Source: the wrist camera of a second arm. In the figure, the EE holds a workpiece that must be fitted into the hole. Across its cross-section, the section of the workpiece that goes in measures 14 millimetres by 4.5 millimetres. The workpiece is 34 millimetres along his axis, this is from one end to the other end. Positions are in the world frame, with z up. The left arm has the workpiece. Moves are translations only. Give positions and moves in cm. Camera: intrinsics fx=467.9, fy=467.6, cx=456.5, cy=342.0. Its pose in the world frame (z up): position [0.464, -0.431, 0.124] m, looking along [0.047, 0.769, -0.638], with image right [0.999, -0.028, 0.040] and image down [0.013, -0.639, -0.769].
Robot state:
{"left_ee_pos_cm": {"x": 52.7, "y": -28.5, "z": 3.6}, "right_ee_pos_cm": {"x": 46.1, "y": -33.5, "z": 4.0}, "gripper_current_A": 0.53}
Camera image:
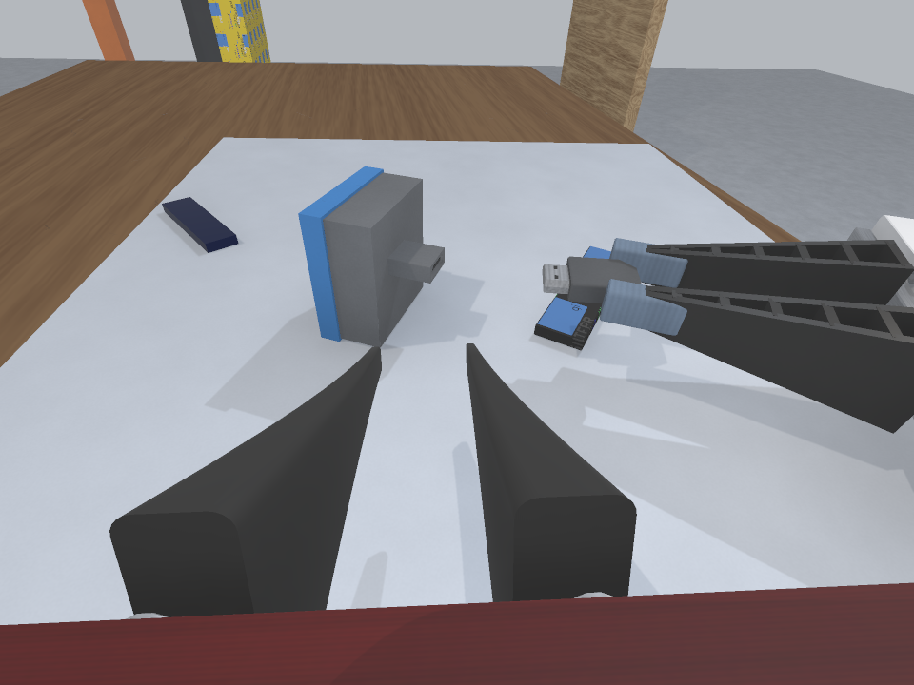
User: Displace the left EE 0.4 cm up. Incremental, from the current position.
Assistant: {"x": 0.0, "y": 0.0, "z": 0.4}
